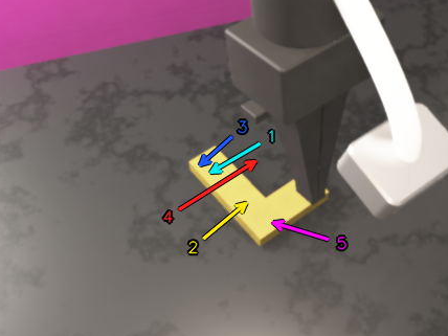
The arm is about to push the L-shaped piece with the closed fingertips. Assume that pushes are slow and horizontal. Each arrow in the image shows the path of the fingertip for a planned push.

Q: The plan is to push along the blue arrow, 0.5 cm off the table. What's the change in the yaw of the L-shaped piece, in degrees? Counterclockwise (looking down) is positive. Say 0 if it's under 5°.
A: 20
